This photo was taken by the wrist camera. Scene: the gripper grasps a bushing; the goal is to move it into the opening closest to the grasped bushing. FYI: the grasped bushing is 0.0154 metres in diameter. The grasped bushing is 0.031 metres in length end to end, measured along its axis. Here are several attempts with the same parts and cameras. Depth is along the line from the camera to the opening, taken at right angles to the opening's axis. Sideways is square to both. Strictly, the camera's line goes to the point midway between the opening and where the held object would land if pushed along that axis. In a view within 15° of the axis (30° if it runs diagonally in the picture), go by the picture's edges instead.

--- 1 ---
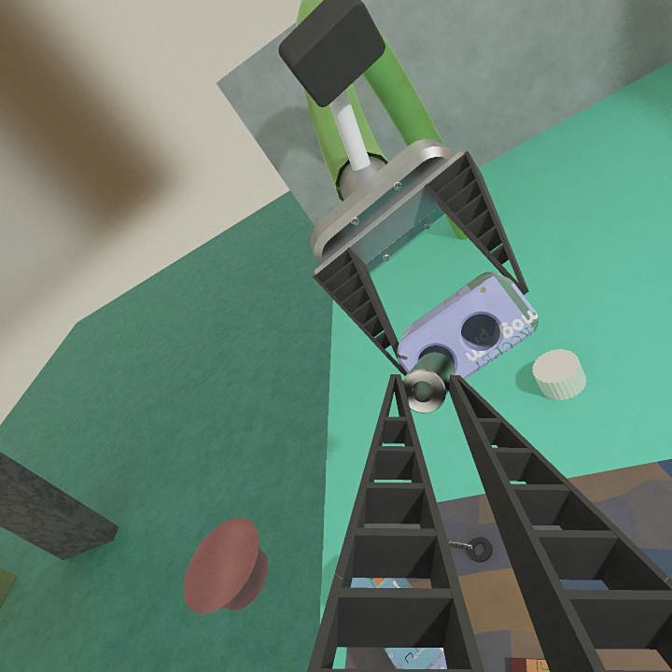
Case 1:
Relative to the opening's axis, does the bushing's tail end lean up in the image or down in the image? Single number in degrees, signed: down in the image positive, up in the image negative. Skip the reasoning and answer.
0
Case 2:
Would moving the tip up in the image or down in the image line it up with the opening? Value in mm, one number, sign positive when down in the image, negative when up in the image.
2.1
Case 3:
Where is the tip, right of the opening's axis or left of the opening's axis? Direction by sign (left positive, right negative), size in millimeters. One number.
0.0
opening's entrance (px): x=435, y=364

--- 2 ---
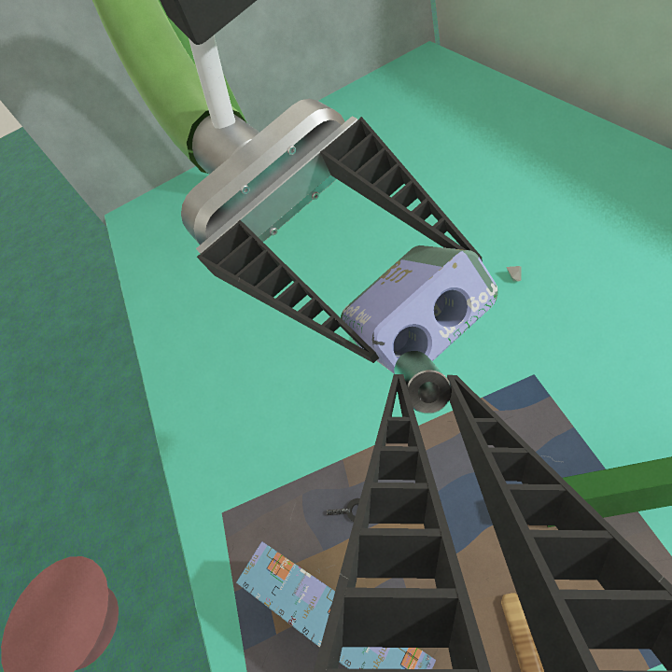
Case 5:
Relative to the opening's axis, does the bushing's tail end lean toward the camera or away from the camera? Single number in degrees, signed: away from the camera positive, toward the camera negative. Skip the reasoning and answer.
-15
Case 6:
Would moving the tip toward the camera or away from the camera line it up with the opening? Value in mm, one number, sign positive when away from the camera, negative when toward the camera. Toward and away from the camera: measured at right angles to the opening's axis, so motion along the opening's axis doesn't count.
1.0
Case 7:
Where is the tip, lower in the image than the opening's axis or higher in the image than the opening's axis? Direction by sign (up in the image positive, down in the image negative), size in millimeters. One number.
-8.1
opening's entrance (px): x=412, y=345

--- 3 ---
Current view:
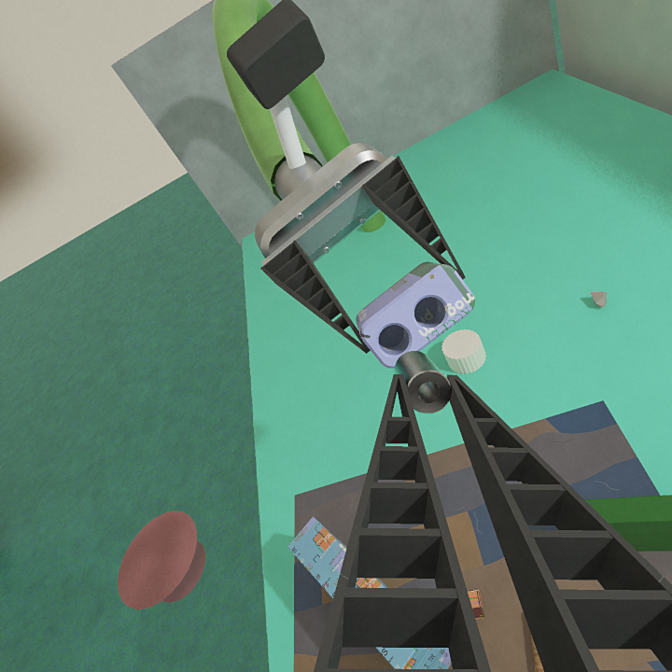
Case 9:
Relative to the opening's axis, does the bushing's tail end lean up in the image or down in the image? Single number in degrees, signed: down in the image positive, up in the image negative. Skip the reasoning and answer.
0
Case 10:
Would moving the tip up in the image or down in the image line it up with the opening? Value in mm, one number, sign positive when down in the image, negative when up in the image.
0.0
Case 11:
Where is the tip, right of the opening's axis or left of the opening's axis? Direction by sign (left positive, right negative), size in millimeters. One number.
0.0
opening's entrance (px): x=394, y=340

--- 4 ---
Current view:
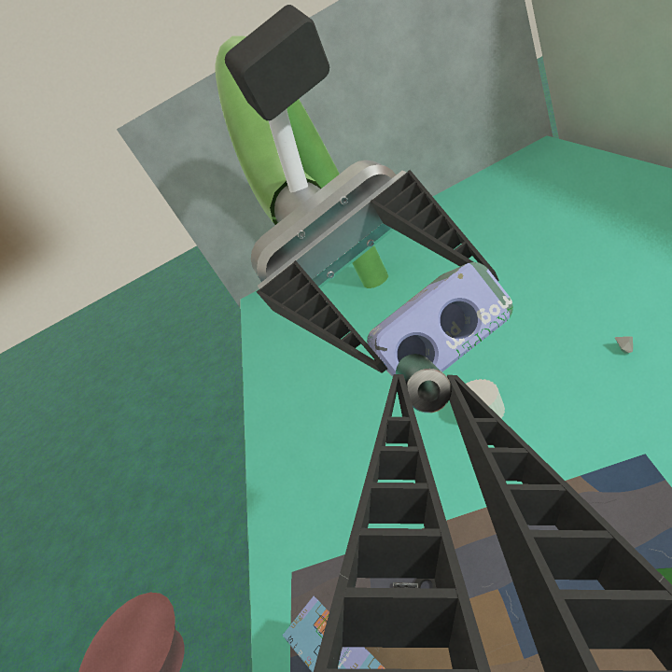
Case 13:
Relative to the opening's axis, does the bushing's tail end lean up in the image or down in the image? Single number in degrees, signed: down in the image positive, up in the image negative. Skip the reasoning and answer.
6
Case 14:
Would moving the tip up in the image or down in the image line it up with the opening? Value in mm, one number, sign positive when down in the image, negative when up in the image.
-6.6
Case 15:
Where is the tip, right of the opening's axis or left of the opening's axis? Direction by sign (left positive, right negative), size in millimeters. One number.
2.9
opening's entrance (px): x=416, y=354

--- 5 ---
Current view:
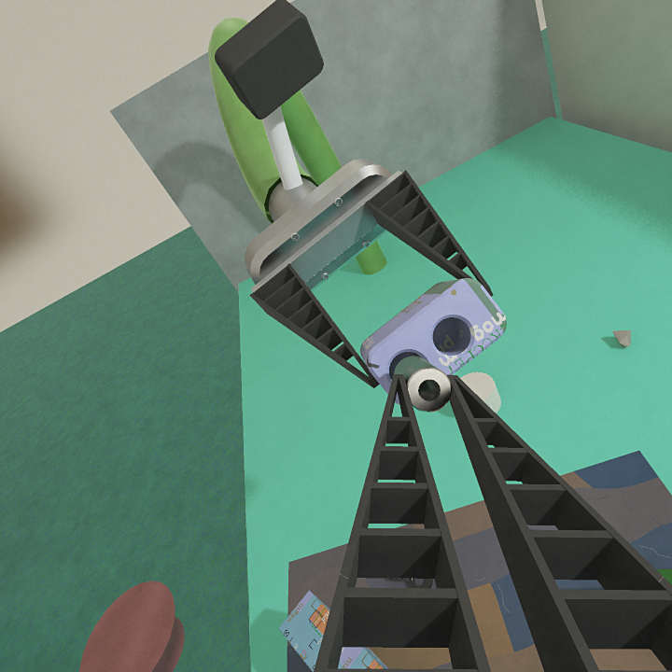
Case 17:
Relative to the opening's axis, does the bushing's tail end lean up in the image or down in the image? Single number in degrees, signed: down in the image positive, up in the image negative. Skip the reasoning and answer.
0
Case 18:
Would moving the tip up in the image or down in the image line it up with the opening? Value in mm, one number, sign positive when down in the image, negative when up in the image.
0.0
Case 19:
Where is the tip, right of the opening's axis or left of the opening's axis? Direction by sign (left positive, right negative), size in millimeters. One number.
0.0
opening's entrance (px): x=408, y=371

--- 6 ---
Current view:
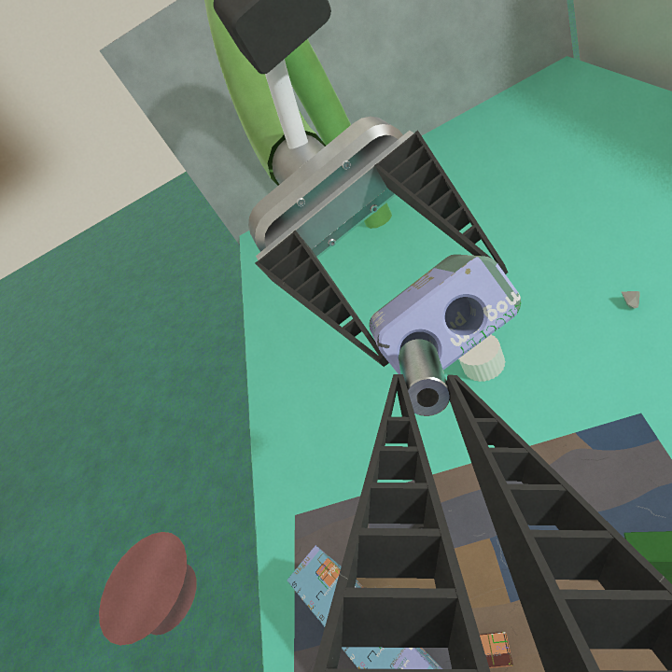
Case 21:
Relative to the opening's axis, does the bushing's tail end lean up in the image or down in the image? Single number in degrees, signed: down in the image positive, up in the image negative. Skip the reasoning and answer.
14
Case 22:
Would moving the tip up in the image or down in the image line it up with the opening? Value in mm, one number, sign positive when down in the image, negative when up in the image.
0.0
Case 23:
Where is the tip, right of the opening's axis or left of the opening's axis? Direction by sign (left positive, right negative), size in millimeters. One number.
2.4
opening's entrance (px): x=419, y=351

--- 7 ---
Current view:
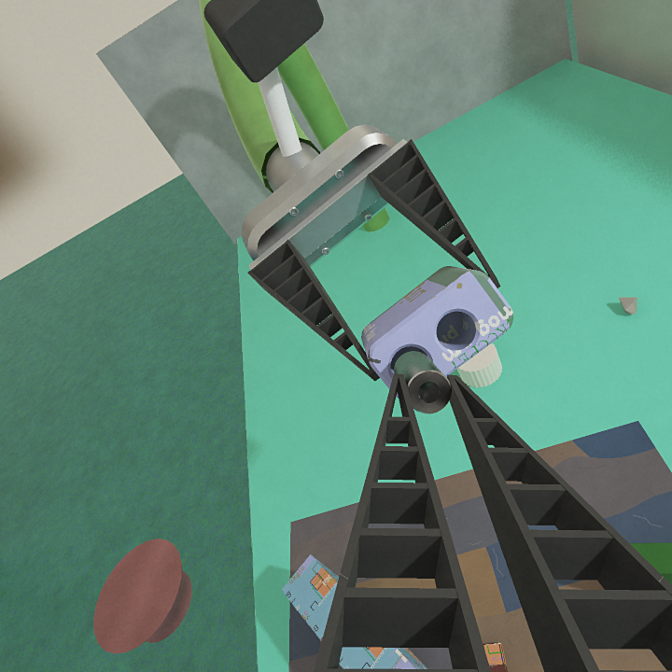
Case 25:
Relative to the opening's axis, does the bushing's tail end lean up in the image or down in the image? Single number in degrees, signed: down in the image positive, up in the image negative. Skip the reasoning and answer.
0
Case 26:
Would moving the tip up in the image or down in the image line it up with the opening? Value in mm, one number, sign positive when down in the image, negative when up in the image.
0.1
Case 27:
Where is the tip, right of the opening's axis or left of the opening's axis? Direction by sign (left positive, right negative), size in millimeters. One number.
0.0
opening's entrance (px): x=410, y=366
